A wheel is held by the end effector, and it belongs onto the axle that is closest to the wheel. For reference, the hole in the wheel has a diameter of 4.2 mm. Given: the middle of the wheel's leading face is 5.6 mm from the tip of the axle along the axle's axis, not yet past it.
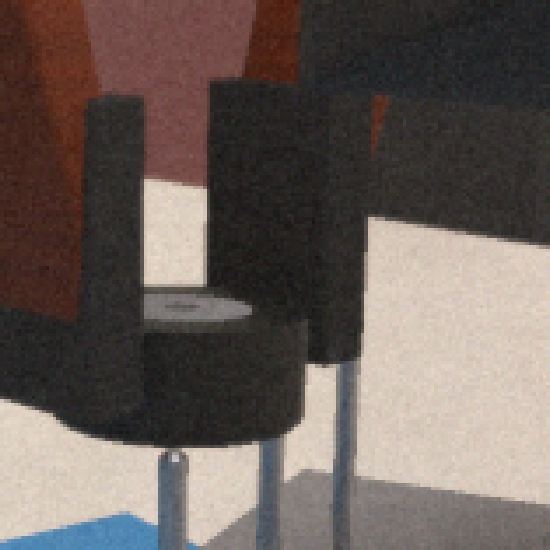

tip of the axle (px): (173, 450)
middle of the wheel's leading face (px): (176, 415)
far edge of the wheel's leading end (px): (177, 386)
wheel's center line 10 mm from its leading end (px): (179, 338)
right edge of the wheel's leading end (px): (303, 419)
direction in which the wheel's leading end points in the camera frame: [-0.04, 0.98, 0.20]
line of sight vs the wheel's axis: 75.3°
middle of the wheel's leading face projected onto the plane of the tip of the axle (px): (176, 458)
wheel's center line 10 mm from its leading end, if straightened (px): (178, 338)

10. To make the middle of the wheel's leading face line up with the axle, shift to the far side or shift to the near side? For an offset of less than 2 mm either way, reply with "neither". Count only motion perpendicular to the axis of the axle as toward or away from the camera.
far side

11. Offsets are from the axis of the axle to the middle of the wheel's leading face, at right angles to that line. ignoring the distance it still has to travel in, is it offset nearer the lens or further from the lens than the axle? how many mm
nearer the lens, 3 mm

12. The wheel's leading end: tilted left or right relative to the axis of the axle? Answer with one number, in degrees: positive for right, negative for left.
-1.0
